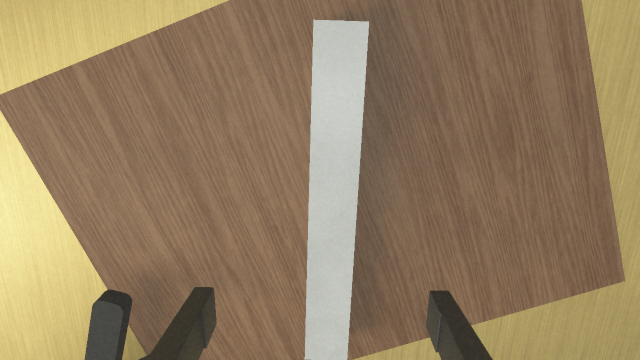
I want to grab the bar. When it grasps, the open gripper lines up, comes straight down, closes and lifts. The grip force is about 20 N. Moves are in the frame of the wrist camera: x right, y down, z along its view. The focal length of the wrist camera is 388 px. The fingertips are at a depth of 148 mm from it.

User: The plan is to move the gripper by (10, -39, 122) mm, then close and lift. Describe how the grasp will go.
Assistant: It's held firmly, and lifts cleanly.

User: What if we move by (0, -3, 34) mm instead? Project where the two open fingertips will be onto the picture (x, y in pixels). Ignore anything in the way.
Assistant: (234, 275) and (407, 277)

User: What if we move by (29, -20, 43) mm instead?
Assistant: (297, 236) and (462, 238)

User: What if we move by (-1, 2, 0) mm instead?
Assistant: (212, 309) and (425, 312)

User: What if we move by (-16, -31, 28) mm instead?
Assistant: (197, 218) and (376, 220)

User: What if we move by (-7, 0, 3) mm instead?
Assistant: (198, 303) and (406, 306)

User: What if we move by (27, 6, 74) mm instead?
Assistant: (297, 274) and (438, 277)

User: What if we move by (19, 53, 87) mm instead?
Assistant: (285, 346) and (419, 348)
